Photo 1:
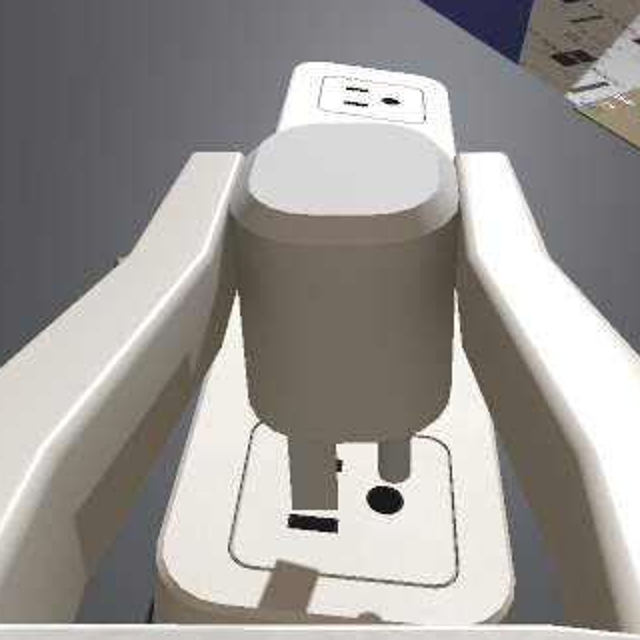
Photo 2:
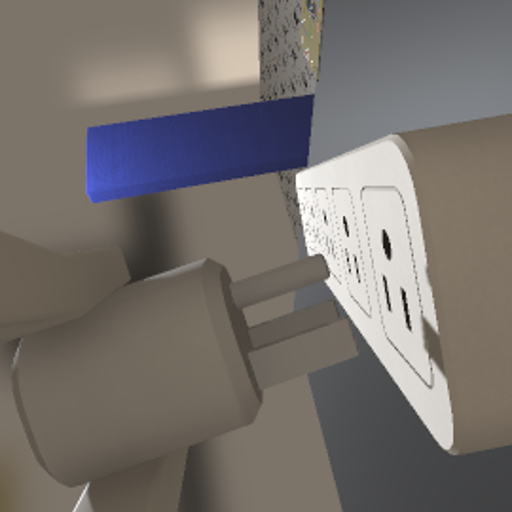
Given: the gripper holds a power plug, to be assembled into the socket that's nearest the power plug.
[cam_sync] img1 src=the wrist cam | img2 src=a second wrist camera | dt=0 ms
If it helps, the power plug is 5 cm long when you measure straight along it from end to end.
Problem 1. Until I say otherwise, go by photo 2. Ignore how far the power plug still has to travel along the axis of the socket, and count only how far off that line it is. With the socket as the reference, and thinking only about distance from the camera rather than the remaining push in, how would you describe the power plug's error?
Closer to the camera than the target

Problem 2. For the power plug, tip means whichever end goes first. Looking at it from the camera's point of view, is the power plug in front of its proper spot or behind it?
front

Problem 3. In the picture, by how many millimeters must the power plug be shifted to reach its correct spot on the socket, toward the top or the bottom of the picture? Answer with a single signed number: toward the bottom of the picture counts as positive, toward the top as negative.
-2.1 mm

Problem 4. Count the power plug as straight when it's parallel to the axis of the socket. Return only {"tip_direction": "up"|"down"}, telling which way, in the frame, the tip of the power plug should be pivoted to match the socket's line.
{"tip_direction": "down"}

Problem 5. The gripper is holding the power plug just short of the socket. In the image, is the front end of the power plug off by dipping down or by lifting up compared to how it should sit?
up
